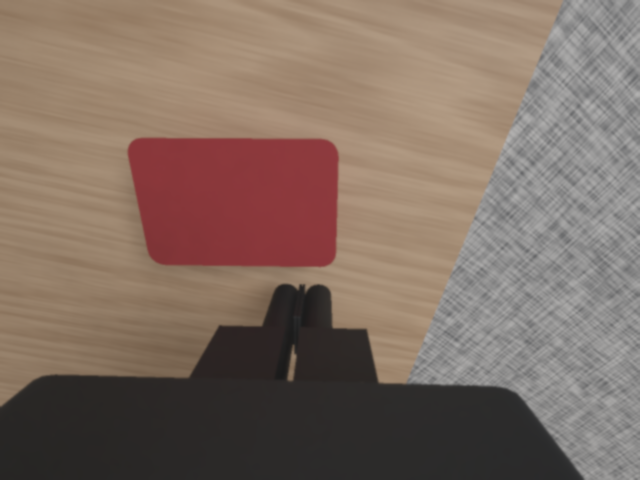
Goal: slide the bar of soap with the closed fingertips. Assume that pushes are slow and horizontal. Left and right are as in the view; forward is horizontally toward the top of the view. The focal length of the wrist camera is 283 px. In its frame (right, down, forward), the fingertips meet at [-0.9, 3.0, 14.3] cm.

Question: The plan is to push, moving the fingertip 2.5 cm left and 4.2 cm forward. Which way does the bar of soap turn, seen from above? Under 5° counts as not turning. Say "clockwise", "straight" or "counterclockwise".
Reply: straight
